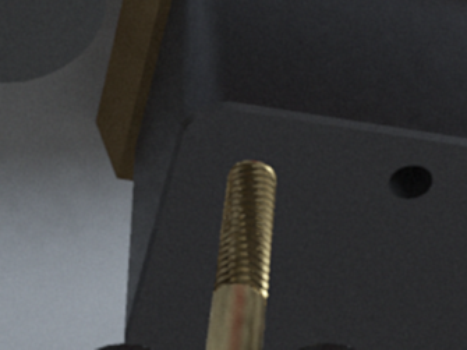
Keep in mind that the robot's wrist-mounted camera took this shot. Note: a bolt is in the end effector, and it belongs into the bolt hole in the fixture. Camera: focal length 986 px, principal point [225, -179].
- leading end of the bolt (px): [252, 175]
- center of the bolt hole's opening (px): [410, 182]
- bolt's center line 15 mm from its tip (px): [240, 286]
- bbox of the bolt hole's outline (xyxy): [388, 164, 433, 199]
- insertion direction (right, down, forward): [-0.04, -0.41, 0.91]
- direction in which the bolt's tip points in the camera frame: [0.11, -0.51, 0.85]
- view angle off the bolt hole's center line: 46 degrees
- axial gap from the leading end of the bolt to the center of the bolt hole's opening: 11 mm
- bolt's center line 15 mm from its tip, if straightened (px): [261, 276]
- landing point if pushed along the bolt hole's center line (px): [247, 115]
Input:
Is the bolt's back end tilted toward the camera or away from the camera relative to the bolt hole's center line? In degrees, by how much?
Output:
5 degrees away
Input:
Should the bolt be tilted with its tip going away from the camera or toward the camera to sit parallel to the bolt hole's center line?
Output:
away
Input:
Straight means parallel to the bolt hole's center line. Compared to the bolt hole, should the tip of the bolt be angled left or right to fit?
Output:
Left.
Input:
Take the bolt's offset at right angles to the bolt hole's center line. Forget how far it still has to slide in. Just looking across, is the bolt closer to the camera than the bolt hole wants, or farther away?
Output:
closer
